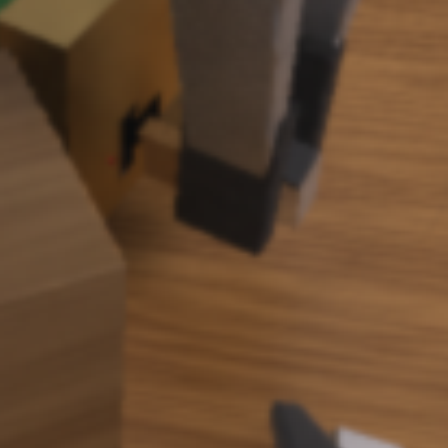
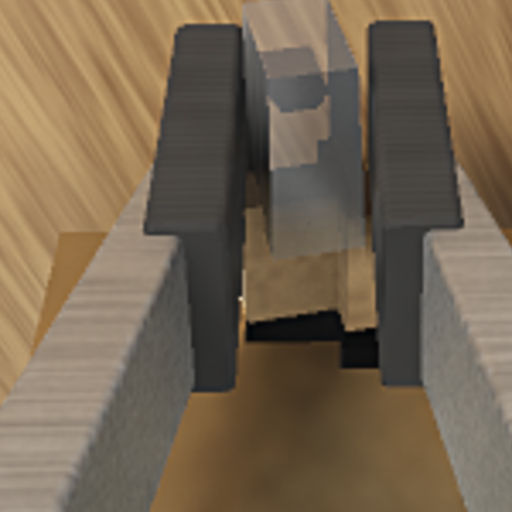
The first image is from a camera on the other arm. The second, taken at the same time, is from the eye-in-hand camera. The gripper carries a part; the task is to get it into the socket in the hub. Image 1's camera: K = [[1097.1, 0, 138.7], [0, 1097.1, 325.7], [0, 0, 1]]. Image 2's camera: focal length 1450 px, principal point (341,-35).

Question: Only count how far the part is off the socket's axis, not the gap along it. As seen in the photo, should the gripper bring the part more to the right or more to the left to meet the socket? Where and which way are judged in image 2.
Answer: It should bring it more to the right.
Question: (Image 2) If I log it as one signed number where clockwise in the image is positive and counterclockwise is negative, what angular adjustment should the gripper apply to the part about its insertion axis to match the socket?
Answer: 12°
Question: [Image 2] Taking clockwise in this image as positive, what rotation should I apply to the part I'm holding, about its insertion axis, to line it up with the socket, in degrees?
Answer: +12°
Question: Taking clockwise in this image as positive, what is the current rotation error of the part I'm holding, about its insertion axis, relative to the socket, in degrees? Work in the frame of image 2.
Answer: -12°
